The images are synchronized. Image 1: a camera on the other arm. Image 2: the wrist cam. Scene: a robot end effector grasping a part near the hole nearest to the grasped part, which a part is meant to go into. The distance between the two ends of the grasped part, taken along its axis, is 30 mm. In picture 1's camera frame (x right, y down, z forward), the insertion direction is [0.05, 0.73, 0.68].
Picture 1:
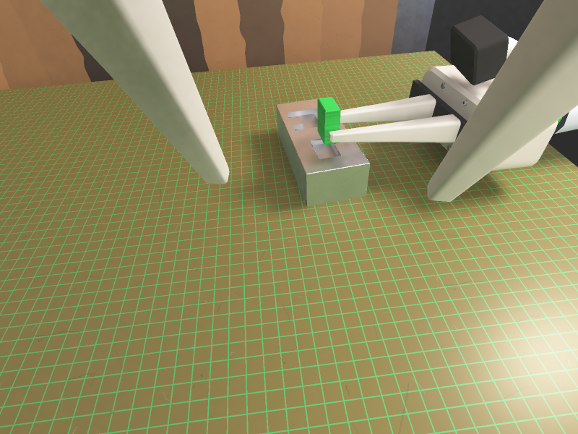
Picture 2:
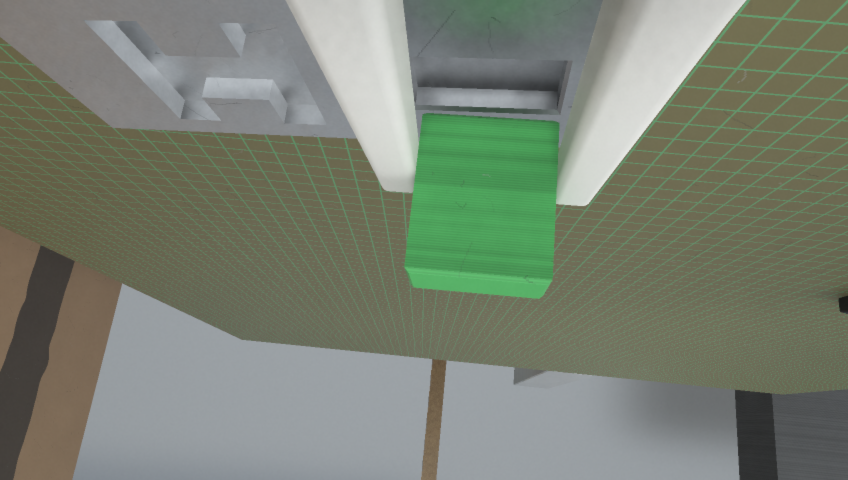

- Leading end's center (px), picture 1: (328, 137)
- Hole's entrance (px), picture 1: (324, 147)
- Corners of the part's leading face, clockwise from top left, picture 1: (318, 131), (330, 130), (337, 143), (325, 145)
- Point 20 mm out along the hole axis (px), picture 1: (325, 126)
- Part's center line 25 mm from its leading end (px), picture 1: (328, 109)
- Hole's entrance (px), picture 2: (484, 87)
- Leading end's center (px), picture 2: (489, 131)
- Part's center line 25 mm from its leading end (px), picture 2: (478, 260)
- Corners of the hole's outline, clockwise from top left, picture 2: (404, 58), (567, 63), (556, 113), (415, 107)
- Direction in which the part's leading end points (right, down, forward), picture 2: [0.11, -0.95, 0.29]
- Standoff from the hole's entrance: 10.4 mm
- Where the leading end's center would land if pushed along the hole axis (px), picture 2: (492, 81)
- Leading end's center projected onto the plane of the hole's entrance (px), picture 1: (327, 148)
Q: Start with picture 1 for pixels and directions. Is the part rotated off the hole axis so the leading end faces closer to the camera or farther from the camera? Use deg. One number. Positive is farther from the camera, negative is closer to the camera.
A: 0
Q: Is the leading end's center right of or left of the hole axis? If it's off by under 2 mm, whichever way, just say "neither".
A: Right
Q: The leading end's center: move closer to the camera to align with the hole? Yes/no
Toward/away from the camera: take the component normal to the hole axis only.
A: No
